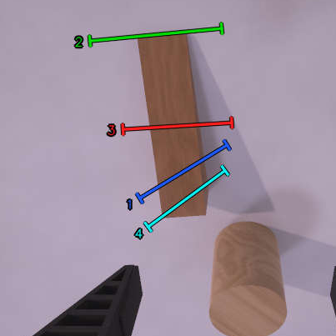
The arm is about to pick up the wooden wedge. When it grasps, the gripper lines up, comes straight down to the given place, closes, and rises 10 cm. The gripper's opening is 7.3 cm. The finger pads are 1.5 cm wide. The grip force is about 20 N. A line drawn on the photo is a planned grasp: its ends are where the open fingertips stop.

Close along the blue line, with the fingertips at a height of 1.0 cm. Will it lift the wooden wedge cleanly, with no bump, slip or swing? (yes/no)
yes
